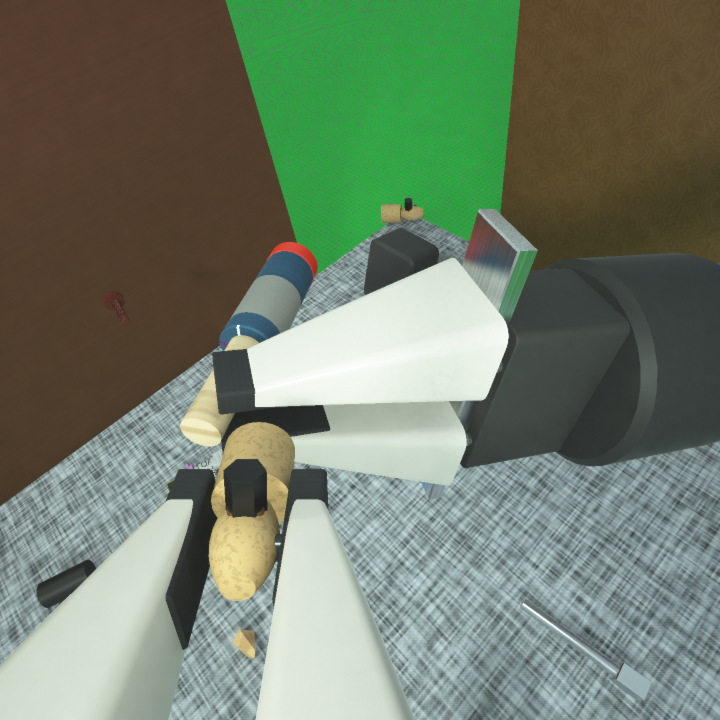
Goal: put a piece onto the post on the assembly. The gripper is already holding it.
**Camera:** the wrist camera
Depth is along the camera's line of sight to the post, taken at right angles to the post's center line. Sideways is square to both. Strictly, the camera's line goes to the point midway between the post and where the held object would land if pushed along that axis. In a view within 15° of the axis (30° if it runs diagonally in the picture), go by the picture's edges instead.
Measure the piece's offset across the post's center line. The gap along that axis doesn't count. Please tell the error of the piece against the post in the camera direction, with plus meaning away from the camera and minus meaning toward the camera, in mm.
-9.2 mm
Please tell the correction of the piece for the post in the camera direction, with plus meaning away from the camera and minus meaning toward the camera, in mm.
+9.2 mm
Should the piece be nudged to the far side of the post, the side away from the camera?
Yes
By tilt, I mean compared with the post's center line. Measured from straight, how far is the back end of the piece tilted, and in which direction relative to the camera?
21°, toward the camera
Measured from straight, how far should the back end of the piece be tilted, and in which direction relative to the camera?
21°, away from the camera
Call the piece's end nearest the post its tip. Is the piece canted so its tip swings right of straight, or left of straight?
Left
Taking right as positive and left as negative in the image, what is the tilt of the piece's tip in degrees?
-7°
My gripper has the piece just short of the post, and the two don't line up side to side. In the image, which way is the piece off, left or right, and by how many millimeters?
Right, 16.5 mm
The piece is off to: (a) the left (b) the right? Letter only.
b
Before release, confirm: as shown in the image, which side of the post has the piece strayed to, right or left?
Right
